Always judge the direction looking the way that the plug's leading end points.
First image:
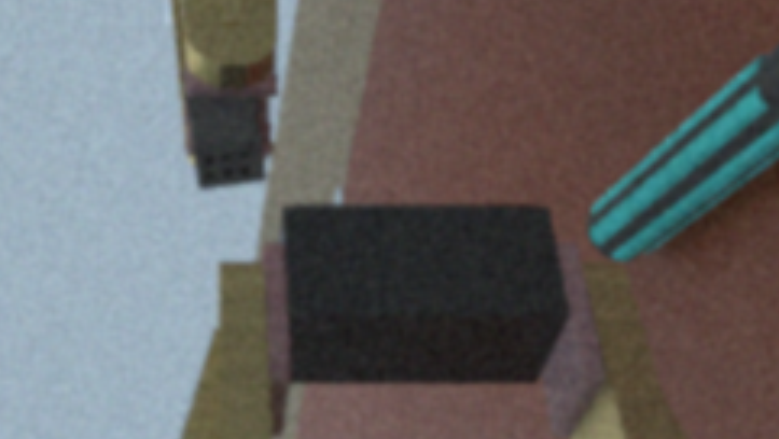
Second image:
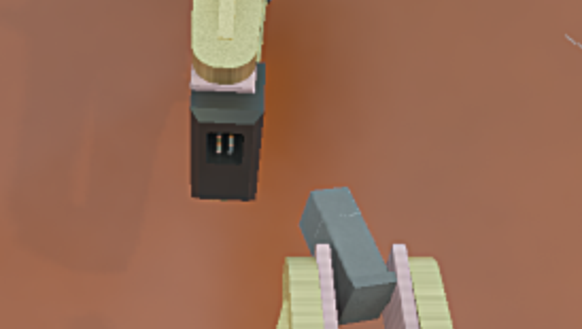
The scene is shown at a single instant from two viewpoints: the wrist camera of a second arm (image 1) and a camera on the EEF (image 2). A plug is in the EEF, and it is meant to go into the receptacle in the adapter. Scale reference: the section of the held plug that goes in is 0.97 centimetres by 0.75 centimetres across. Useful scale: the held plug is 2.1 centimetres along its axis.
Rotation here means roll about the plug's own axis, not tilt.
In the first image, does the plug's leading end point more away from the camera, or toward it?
toward
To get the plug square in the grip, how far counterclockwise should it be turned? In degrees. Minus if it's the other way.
8.2
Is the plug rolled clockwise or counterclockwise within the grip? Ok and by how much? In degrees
clockwise, 8.2°
